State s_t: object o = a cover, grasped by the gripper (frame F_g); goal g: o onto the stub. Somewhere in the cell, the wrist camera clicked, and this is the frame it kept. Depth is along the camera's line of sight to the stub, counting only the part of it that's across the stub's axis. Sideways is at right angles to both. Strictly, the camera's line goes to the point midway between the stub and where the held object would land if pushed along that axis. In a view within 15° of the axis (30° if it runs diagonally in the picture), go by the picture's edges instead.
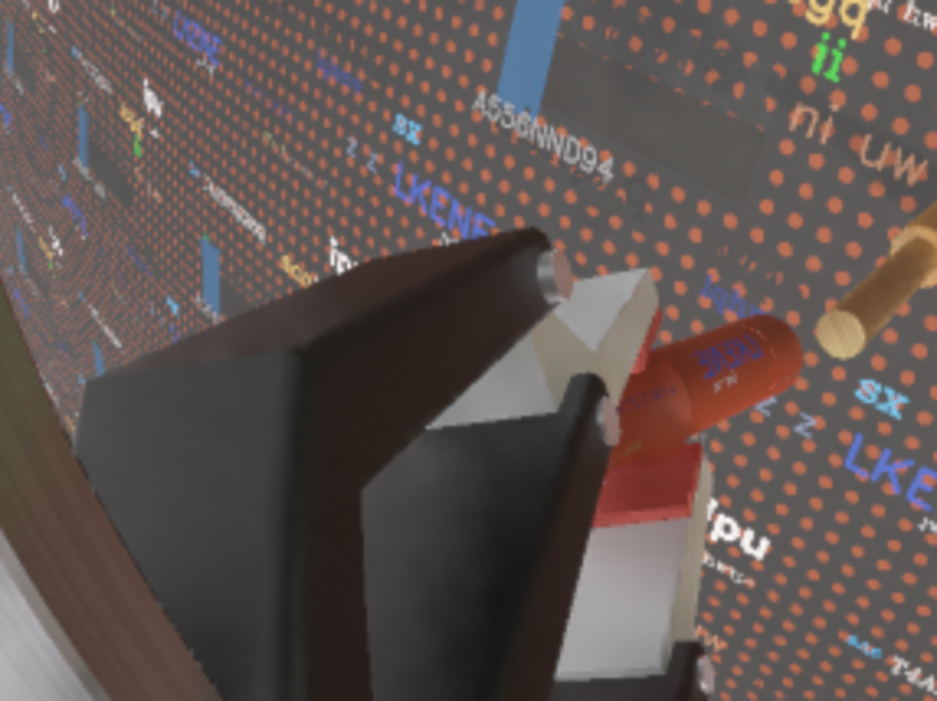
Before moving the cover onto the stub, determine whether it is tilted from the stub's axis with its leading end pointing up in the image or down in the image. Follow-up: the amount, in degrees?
down, 8.0 degrees

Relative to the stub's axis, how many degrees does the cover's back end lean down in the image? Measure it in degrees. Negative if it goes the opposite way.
-8.0

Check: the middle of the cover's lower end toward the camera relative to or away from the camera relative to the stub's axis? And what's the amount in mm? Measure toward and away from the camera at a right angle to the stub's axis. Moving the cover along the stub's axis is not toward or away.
away, 7.8 mm

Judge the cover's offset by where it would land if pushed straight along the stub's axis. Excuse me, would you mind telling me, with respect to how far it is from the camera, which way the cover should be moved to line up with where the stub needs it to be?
Nearer the camera
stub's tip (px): [840, 334]
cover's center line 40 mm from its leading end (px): [641, 404]
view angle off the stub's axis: 30.6 degrees
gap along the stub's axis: 11.4 mm
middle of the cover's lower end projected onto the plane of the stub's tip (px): [791, 332]
